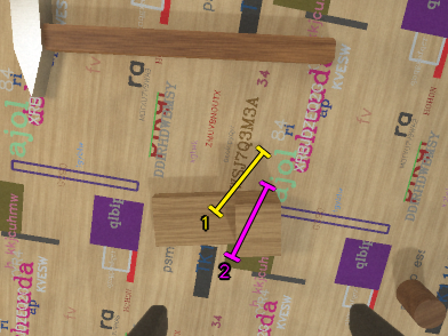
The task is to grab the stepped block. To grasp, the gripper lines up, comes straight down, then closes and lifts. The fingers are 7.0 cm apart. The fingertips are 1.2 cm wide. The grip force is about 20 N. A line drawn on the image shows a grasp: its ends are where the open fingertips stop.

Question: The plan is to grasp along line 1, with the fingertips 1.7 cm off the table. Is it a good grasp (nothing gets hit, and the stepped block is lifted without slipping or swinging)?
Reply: No
